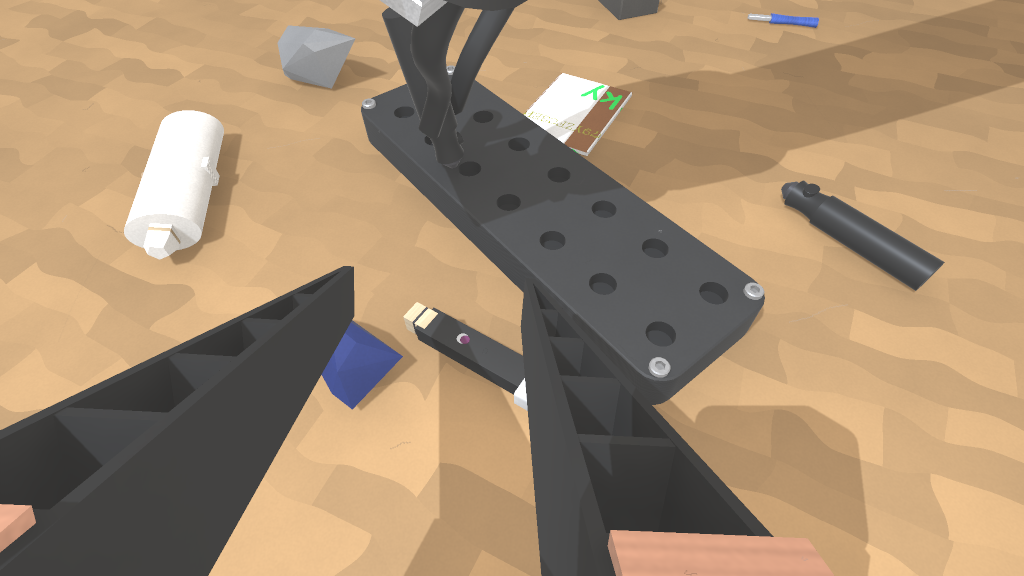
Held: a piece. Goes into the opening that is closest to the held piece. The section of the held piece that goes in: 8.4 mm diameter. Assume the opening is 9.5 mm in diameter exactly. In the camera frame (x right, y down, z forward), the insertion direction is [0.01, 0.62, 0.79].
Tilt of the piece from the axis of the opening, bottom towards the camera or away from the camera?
towards
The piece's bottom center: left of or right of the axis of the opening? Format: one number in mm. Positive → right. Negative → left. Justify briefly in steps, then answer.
Bottom at [453, 165], opening at [469, 168]
Gap along the axis ≈ 0.4 mm
Pushed straight in, it lands at [453, 166]
Its miss has a component of 15.7 px left
Scale that way ≈ 2.42 px/mm
Offset = 15.7 / 2.42 = 6.5 mm
=> -6.5
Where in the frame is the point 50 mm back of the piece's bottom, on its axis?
[413, 46]
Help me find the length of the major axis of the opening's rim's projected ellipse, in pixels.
23 px
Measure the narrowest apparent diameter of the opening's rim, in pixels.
15 px
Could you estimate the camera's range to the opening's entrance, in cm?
22.5 cm
